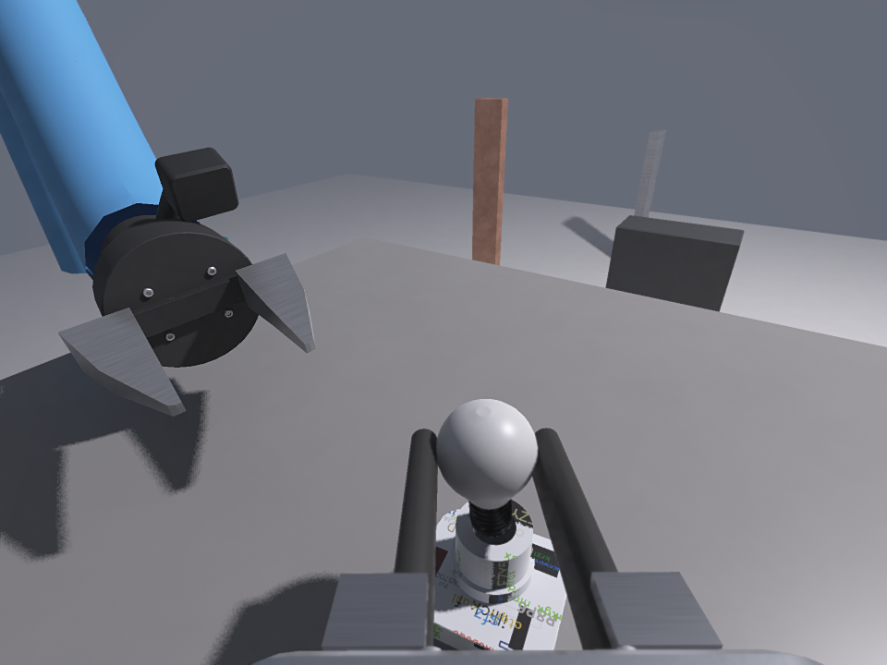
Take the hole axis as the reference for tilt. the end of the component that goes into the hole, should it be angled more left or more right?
left
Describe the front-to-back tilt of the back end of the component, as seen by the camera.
Leaning toward the camera
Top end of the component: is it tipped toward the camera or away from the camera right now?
toward
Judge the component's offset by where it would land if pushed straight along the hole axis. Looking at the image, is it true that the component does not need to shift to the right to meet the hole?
No
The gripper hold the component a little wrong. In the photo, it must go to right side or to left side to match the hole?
Right side
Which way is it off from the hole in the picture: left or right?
Left
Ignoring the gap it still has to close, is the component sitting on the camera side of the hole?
Yes
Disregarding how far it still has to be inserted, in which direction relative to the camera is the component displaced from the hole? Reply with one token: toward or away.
toward
